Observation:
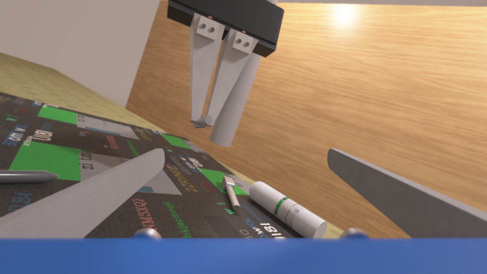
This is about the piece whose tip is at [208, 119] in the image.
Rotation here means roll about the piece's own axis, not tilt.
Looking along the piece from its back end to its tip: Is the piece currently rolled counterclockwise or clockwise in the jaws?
clockwise

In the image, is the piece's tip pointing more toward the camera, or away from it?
toward

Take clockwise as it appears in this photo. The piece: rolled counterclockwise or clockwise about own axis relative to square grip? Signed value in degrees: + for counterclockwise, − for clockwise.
+17

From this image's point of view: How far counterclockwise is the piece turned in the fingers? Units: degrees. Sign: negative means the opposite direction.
+17

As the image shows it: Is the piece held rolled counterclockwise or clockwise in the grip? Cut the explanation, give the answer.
counterclockwise
